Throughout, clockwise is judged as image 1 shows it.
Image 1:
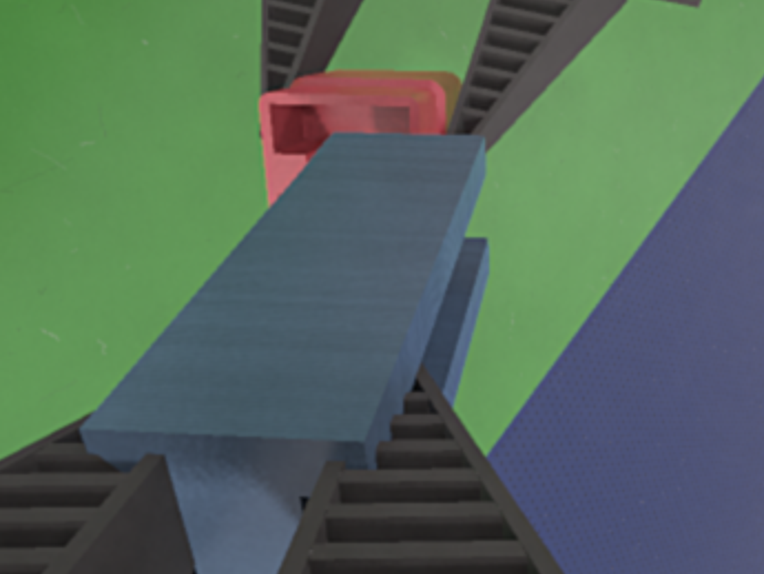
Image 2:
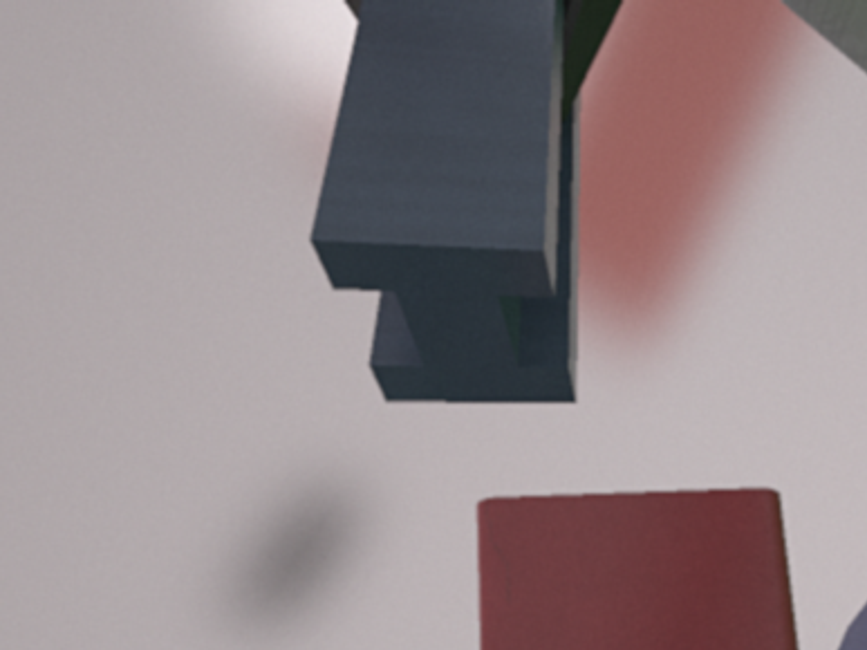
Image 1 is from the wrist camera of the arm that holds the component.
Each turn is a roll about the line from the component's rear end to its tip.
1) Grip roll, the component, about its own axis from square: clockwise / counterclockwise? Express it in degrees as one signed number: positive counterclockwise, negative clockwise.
1
